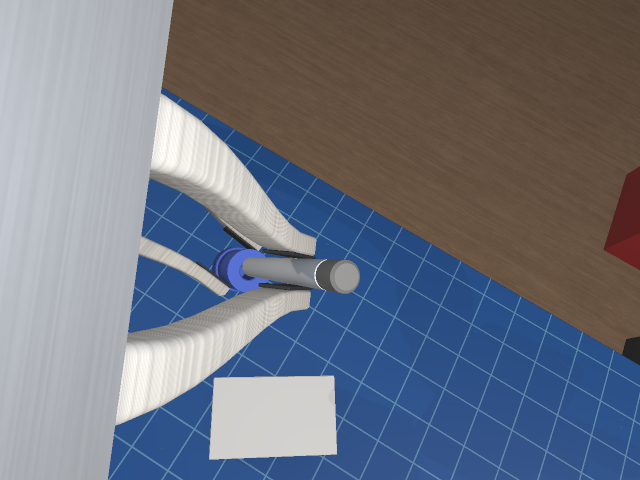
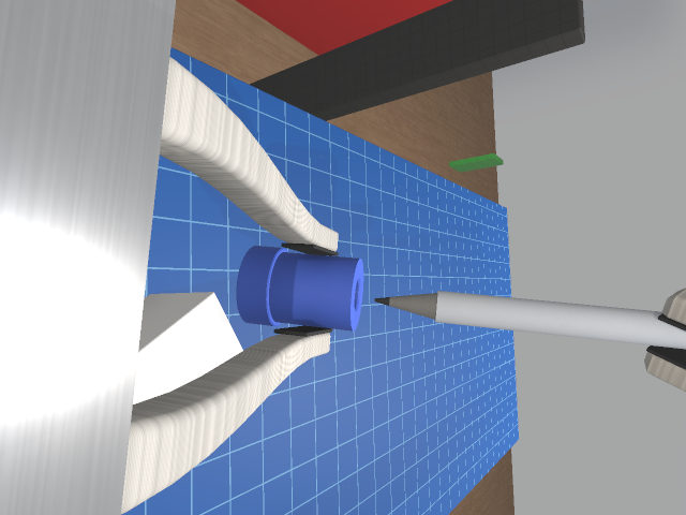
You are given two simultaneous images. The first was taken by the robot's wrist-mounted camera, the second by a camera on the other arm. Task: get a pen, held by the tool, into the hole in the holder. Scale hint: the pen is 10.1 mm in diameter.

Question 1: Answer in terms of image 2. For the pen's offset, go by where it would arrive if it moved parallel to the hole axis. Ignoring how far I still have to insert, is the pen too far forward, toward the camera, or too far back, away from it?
It's too far forward.
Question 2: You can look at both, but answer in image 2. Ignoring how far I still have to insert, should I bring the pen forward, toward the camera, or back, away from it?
I should bring it back.
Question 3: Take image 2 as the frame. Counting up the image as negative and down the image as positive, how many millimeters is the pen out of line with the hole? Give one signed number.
+1.2 mm
